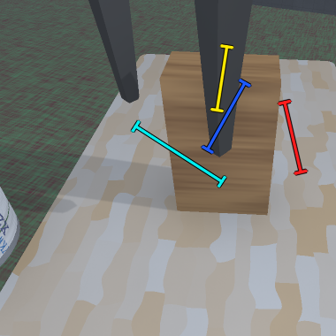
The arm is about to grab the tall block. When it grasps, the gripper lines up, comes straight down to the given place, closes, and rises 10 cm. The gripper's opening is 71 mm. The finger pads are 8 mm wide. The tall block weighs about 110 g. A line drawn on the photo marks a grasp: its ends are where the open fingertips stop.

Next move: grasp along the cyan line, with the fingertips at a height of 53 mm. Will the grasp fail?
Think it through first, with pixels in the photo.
Open fingertips: (135, 126) and (221, 181)
Way in: clear.
The fingers overlap it by 43 mm from their tips.
They meet a corner or a slope.
That's too steep for friction to hold.
Answer: Yes
